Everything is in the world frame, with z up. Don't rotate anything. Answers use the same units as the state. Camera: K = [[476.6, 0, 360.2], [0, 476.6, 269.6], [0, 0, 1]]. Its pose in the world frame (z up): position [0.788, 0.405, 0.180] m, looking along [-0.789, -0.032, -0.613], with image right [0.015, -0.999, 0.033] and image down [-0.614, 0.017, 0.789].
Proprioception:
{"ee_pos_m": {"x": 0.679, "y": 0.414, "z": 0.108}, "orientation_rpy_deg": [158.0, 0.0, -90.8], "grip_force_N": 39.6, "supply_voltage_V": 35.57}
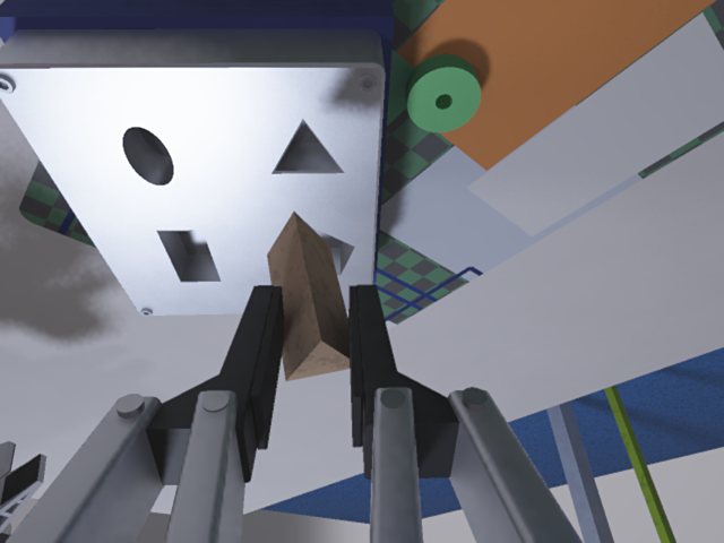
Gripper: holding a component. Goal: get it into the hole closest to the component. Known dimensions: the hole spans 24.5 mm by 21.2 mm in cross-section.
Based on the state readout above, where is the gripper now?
{"x": 0.679, "y": 0.414, "z": 0.108}
